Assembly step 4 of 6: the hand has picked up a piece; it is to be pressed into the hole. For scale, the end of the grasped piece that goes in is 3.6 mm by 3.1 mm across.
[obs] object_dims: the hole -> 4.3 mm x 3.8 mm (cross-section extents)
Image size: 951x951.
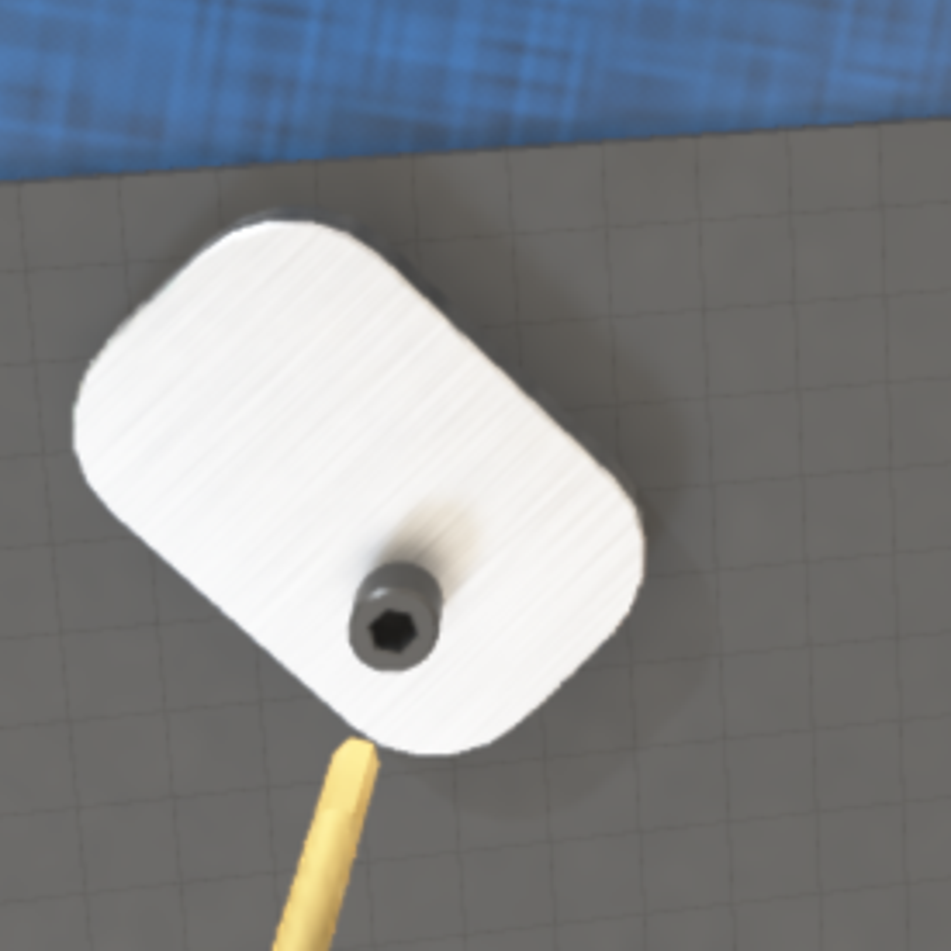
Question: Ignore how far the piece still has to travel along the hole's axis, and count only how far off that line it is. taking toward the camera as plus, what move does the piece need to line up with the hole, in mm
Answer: +0.8 mm

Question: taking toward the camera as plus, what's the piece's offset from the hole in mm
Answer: -0.8 mm

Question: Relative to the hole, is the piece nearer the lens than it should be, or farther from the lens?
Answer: Farther

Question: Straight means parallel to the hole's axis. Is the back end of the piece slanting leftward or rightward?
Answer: It slants leftward.

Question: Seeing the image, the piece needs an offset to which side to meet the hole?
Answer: The right

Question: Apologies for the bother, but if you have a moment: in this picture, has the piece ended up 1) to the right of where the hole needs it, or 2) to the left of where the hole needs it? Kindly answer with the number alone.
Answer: 2

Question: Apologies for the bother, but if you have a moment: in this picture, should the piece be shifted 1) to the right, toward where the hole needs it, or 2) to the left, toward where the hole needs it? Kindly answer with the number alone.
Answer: 1
